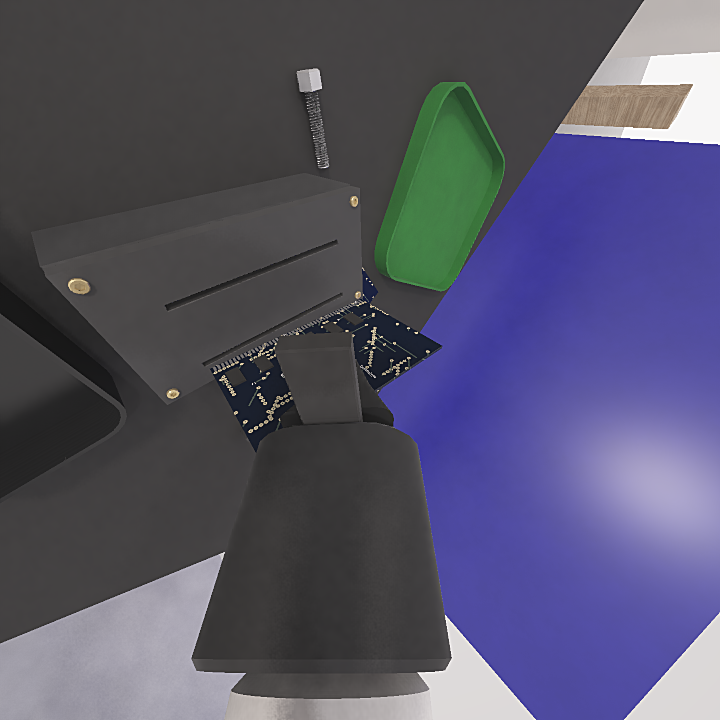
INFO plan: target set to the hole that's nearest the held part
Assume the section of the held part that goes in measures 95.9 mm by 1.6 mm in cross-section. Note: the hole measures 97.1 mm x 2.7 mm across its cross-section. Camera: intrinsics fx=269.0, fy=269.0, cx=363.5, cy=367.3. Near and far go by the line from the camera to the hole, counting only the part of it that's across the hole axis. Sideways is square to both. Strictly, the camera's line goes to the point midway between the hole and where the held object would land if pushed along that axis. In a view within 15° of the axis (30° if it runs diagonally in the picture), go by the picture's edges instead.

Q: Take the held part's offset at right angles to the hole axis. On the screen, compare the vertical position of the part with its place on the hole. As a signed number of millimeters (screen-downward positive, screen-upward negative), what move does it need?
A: +2 mm
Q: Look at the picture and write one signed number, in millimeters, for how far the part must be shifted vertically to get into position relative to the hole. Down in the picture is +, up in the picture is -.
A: +2 mm
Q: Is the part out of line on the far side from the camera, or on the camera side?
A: On the camera side, 4 mm.
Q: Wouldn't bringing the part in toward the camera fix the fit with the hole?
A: No
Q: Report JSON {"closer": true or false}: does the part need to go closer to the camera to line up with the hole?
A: {"closer": false}
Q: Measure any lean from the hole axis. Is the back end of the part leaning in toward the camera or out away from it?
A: toward
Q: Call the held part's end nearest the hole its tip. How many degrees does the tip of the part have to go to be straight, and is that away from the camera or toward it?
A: 6.2°, toward the camera
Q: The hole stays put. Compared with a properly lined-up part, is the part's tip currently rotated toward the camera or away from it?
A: The tip is rotated 6.2° away from the camera.
